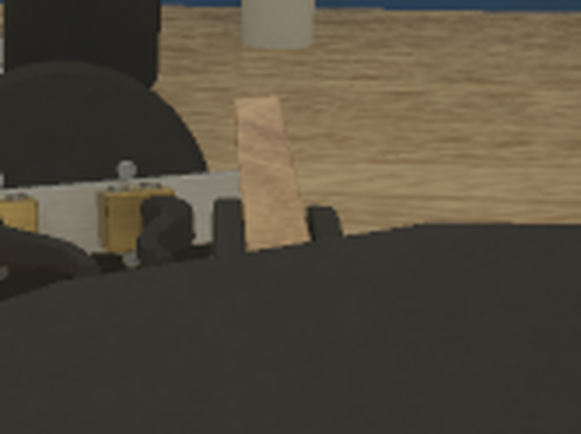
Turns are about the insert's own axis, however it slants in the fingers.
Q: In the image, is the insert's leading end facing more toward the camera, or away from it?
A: Away
